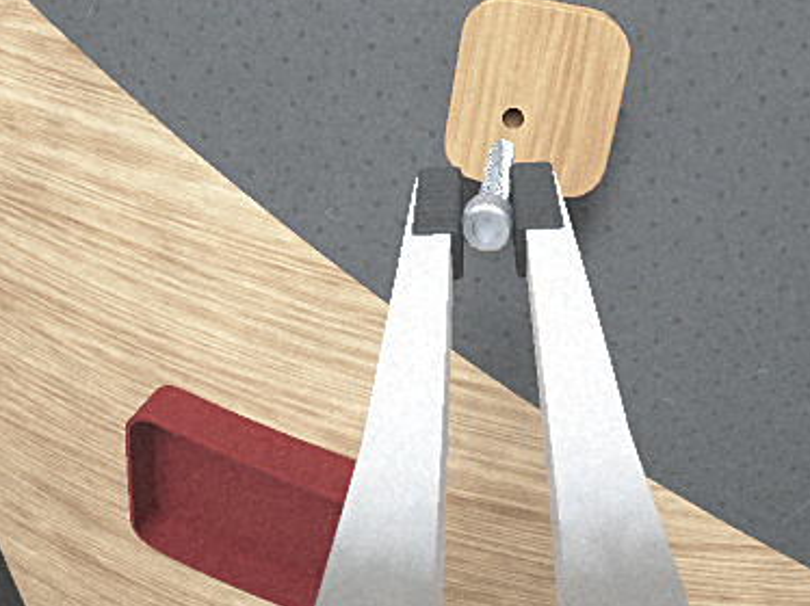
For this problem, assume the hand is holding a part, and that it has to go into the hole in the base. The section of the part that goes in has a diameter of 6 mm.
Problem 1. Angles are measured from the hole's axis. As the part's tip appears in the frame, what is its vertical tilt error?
Tip tilted up
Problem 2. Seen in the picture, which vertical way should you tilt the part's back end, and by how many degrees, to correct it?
Up, 3°
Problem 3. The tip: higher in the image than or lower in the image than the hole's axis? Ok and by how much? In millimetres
0 mm
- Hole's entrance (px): (513, 118)
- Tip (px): (503, 151)
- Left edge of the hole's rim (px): (502, 118)
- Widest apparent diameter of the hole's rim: 22 px
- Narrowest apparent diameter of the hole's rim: 21 px
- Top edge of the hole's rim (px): (513, 107)
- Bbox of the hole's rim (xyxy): [502, 107, 524, 129]
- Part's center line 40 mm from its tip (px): (487, 225)
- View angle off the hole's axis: 14°
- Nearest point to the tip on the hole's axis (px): (503, 151)
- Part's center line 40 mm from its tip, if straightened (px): (483, 215)
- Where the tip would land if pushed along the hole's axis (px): (513, 118)
